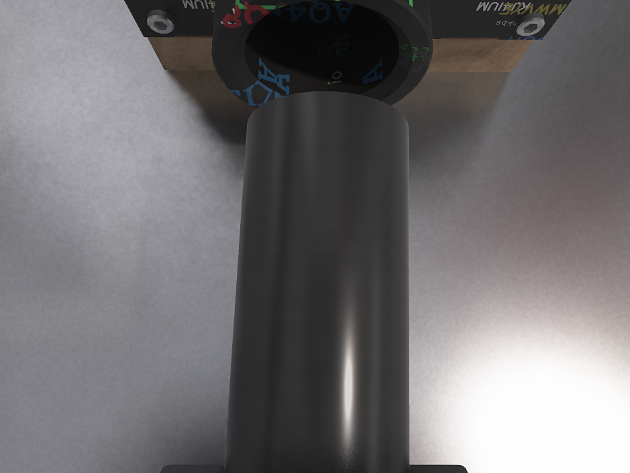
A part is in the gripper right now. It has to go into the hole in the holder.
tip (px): (327, 132)
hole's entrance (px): (321, 69)
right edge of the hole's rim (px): (398, 68)
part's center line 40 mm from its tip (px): (317, 444)
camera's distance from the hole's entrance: 6.7 cm
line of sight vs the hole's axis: 54.6°
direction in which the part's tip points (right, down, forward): [0.04, -0.98, 0.17]
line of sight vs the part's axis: 65.7°
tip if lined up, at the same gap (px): (322, 134)
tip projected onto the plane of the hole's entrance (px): (326, 67)
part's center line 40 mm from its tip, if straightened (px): (329, 449)

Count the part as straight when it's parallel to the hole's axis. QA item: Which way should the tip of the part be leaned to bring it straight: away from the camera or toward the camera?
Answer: The tip should be leaned 3.5° away from the camera.

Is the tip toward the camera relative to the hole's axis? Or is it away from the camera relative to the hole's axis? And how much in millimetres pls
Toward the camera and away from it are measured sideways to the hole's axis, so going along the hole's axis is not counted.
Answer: toward, 0.5 mm

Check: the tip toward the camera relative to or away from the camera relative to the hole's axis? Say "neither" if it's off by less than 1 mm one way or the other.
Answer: neither

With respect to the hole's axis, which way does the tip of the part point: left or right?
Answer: right

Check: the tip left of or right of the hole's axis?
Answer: right

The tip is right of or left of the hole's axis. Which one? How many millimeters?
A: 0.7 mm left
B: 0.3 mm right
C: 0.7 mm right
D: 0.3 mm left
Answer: C
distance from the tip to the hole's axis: 0.9 mm
